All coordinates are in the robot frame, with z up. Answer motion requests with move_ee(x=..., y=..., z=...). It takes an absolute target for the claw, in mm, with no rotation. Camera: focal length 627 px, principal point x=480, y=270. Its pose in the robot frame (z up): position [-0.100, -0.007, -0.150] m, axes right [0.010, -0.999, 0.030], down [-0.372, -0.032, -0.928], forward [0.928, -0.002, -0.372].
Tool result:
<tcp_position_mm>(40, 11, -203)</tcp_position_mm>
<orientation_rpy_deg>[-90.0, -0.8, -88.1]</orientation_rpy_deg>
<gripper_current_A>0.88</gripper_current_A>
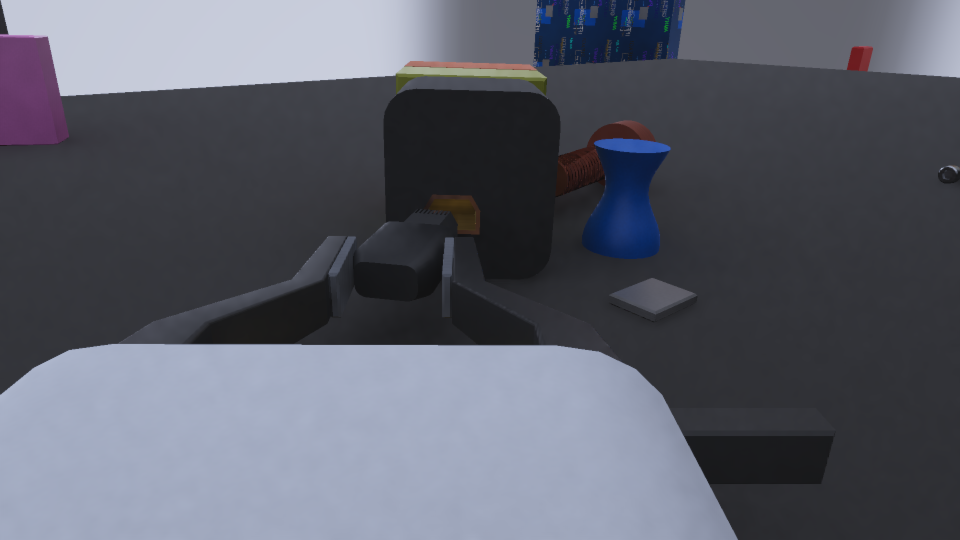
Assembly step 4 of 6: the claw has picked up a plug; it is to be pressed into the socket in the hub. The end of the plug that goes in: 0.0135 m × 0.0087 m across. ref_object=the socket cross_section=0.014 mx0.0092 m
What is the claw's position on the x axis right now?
40
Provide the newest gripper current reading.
0.88 A
